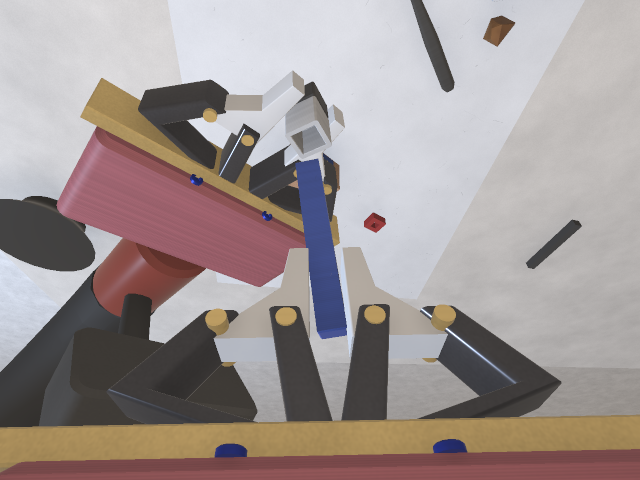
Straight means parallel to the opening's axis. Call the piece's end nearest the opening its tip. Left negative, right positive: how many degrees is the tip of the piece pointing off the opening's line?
-4°

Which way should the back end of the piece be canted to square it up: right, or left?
It should be canted left.

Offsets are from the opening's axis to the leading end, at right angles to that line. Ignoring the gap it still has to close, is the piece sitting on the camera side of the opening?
No

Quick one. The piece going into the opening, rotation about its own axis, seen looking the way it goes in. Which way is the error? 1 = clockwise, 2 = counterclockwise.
1

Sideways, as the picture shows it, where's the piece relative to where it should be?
Too far left

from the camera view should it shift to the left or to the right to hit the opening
to the right

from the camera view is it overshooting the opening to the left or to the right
to the left

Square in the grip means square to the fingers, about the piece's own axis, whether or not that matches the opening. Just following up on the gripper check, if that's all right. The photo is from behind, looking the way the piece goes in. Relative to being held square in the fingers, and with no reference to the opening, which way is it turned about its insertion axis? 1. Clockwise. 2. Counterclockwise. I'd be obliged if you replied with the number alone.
2

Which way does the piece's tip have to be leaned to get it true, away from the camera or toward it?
Away

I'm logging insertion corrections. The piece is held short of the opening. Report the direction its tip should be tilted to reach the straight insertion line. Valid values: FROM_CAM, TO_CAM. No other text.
FROM_CAM
